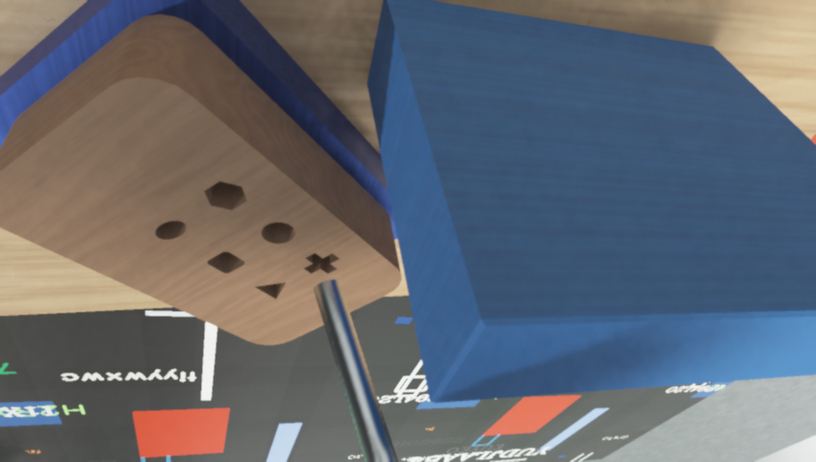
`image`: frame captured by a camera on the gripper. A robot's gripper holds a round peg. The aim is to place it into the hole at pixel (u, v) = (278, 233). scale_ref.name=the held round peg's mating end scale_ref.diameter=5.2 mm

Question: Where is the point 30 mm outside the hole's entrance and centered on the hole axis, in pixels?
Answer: [278, 366]
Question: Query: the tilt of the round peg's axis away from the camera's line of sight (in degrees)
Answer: 69°
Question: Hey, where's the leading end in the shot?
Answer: [326, 285]
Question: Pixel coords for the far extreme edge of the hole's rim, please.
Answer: [279, 243]
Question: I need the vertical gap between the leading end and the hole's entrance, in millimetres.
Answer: 14.2 mm
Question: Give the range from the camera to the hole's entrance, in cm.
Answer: 10.9 cm
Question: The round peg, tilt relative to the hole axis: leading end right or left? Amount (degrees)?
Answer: left, 13°
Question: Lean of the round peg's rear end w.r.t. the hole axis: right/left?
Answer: right
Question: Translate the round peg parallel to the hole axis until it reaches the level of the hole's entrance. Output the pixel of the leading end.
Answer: [322, 230]
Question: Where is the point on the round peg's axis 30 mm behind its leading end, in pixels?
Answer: [375, 442]
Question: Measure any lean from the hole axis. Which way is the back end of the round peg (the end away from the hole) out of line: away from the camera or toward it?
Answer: Away from the camera
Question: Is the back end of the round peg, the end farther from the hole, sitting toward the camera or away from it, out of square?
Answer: Away from it
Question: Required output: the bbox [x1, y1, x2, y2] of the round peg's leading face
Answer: [313, 279, 339, 291]
